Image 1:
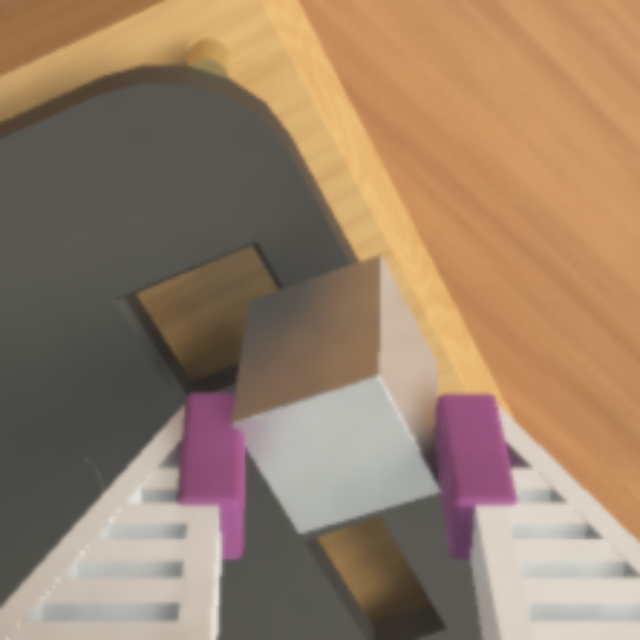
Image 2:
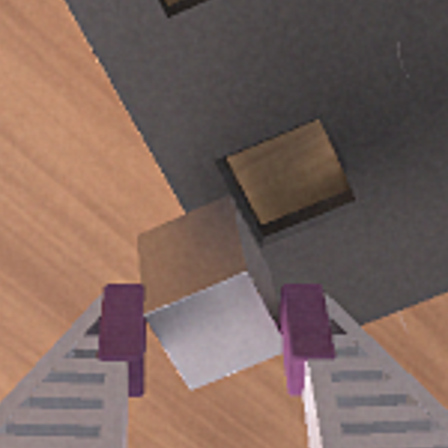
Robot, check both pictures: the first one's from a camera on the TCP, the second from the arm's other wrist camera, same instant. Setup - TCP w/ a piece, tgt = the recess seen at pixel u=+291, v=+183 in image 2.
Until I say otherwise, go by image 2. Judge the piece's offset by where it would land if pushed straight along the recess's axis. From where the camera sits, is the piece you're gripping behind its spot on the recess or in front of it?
Behind

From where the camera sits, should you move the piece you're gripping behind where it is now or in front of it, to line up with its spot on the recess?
In front

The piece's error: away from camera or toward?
Away from the camera.

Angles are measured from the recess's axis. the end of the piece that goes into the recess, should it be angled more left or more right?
right

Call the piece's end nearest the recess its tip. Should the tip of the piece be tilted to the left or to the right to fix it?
The tip should be tilted to the right.

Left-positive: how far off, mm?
15 mm

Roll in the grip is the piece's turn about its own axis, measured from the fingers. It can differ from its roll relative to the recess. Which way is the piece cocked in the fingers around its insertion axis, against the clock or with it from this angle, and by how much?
Against the clock, 25°
